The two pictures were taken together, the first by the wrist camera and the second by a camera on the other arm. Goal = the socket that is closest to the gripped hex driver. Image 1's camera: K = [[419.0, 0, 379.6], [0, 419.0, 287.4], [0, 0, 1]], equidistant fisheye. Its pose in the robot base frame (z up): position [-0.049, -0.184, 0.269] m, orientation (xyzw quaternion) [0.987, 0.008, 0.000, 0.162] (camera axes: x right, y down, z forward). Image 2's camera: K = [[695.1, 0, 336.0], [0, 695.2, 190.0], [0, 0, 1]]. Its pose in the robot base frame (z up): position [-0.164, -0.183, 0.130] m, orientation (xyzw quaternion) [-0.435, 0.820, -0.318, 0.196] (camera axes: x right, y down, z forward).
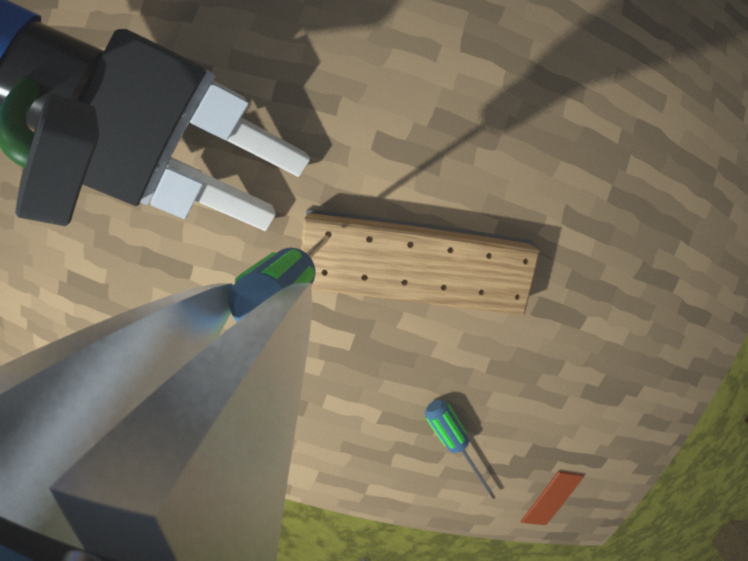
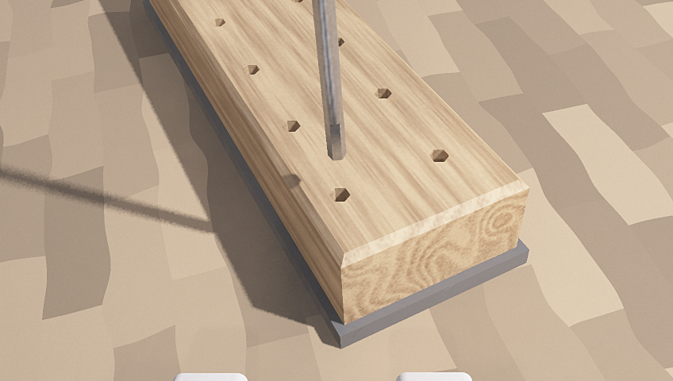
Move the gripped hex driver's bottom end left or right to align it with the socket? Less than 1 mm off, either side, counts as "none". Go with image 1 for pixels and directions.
none
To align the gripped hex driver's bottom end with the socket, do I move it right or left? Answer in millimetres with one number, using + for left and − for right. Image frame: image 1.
0
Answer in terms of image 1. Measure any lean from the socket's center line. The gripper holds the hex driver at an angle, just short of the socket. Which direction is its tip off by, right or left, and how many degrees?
Right, 2 degrees
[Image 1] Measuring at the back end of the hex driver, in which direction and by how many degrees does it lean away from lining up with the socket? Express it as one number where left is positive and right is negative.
+2°
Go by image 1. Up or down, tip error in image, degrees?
Down 3°
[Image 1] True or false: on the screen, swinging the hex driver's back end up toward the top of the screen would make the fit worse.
True
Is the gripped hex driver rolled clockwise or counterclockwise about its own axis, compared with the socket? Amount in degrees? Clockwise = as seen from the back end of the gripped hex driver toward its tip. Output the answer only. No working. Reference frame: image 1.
counterclockwise, 7°
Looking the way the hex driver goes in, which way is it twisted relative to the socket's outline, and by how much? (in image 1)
Counterclockwise, 7°
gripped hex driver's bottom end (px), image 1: (326, 238)
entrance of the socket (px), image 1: (328, 234)
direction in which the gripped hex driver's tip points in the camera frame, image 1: [0.04, -0.27, 0.96]
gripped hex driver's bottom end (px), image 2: (337, 155)
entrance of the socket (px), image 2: (339, 194)
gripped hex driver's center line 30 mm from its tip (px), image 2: (325, 28)
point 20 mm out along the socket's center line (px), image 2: (335, 120)
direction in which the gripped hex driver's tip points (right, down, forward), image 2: [0.06, 0.64, 0.76]
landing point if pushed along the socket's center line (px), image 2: (339, 193)
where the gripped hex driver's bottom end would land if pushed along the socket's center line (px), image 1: (328, 234)
